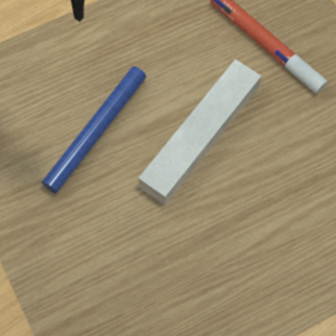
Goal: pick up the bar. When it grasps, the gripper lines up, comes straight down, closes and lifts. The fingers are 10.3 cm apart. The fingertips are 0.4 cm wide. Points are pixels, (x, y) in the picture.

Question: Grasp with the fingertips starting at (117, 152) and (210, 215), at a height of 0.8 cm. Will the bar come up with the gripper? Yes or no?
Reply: Yes
